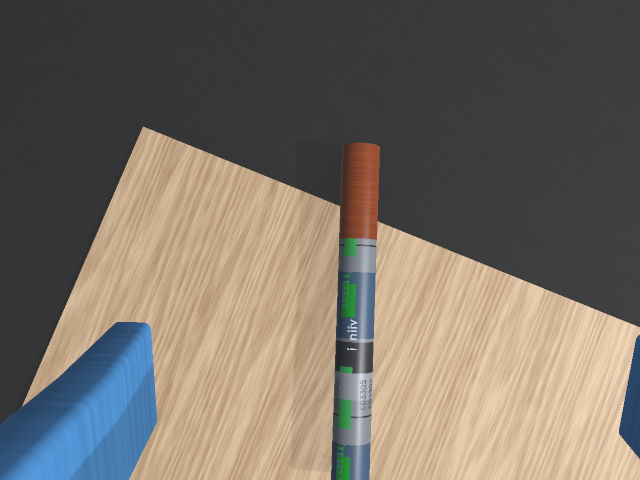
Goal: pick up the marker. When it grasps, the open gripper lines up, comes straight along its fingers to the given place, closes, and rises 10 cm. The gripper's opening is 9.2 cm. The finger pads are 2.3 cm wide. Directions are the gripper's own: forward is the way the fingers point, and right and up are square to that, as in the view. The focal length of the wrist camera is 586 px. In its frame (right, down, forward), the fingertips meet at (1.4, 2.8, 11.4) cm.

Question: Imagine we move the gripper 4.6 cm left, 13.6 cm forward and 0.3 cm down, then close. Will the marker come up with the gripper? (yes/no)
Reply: no

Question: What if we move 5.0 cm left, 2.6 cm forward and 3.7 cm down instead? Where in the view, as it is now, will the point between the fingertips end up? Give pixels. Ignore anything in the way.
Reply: (174, 454)

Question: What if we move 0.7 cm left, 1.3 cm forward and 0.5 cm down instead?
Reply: (351, 370)
